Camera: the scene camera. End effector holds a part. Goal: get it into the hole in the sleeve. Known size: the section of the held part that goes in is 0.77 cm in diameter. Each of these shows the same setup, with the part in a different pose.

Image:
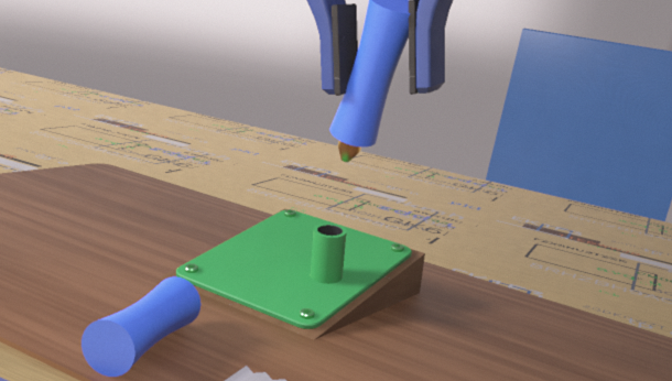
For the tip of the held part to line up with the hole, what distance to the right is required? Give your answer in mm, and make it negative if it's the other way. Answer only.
-3.2

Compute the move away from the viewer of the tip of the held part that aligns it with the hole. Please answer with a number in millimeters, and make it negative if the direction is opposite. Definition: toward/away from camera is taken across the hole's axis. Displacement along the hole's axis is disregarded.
1.6

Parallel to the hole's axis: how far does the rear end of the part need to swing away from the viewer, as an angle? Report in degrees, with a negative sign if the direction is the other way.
7

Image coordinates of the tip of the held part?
(345, 159)

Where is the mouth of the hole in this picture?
(329, 230)

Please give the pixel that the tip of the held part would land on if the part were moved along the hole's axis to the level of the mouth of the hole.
(339, 233)

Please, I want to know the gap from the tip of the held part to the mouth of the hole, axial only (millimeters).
26.8 mm

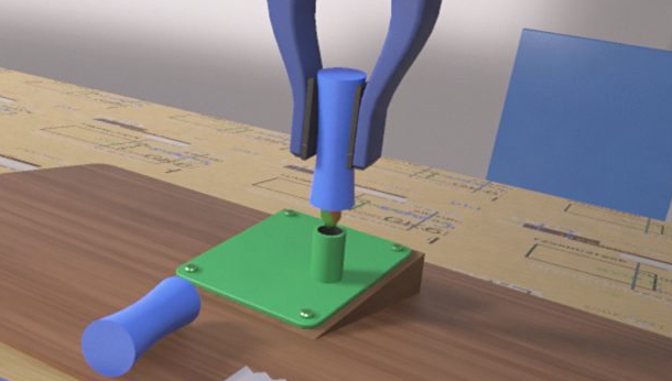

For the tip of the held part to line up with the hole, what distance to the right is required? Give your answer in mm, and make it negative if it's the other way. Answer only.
0.0

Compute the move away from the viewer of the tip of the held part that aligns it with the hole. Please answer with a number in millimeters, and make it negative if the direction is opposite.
0.3

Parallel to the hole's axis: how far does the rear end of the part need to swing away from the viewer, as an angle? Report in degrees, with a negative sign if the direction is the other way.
0

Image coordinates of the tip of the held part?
(330, 227)

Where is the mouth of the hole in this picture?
(329, 230)

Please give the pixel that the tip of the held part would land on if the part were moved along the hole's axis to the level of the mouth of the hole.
(329, 230)

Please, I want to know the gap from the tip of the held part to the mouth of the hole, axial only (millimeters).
1.4 mm

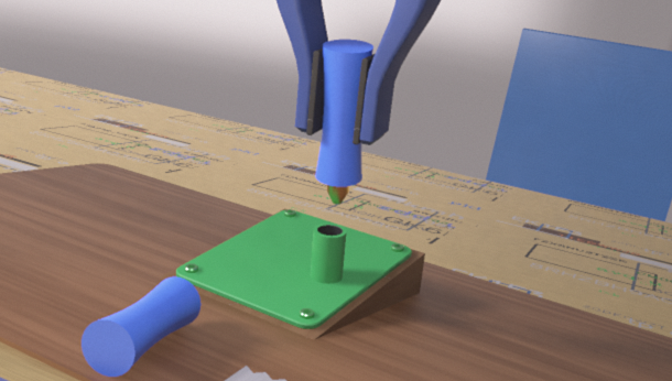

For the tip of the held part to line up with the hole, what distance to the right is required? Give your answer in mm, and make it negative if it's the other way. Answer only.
-1.6

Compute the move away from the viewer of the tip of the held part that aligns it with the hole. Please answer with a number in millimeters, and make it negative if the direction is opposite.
0.4

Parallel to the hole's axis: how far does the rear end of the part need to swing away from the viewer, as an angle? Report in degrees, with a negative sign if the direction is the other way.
3

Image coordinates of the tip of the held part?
(337, 202)

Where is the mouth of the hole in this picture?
(329, 230)

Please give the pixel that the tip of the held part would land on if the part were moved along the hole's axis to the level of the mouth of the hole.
(334, 231)

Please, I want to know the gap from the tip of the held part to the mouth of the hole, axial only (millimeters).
10.8 mm

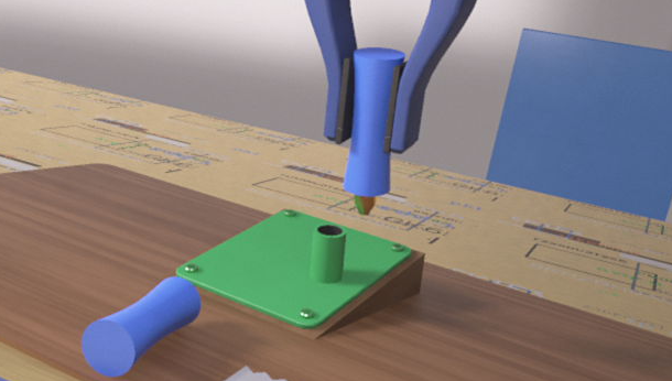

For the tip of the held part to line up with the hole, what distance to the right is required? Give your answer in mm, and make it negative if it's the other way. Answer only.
-11.0

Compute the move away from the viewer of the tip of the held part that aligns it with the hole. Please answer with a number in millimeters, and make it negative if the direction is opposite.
5.1

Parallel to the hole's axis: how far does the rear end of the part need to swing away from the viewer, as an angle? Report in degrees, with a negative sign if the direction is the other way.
0

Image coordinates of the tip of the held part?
(364, 213)

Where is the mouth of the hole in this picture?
(329, 230)

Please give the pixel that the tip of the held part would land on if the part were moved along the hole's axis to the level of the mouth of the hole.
(361, 239)

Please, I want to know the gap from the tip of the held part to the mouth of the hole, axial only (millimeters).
9.6 mm

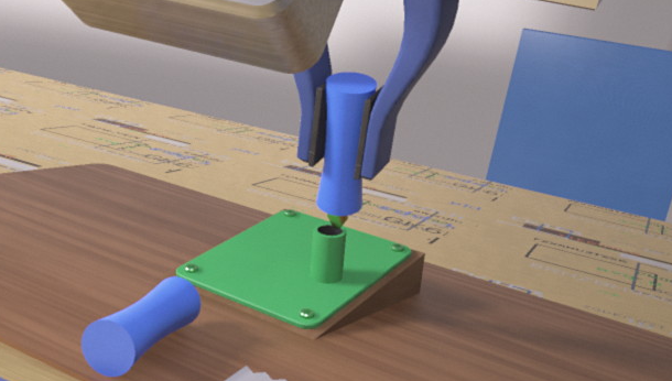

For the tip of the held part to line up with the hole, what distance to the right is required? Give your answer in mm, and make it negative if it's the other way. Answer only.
-2.3

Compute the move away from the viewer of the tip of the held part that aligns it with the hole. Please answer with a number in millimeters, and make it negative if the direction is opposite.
0.1

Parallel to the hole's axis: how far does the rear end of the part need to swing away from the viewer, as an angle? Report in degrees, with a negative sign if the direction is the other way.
9

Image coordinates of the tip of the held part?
(336, 226)

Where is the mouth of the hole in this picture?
(329, 230)

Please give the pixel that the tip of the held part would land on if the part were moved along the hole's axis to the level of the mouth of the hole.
(336, 230)

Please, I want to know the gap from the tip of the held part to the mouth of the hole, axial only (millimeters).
1.8 mm

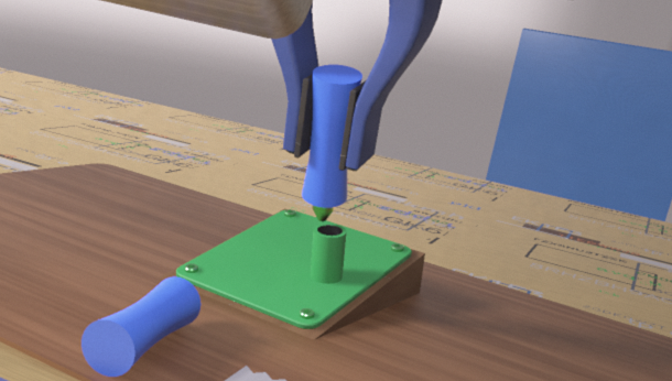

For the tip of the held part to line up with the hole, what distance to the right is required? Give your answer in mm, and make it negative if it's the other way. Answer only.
3.1

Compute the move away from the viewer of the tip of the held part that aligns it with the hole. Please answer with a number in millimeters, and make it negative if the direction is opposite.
-3.0

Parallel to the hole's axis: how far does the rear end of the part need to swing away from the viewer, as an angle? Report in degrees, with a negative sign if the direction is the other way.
7

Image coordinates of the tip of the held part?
(321, 219)

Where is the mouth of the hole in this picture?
(329, 230)

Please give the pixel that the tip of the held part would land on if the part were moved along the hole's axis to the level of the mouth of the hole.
(321, 226)

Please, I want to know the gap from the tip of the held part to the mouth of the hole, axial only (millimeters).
2.6 mm
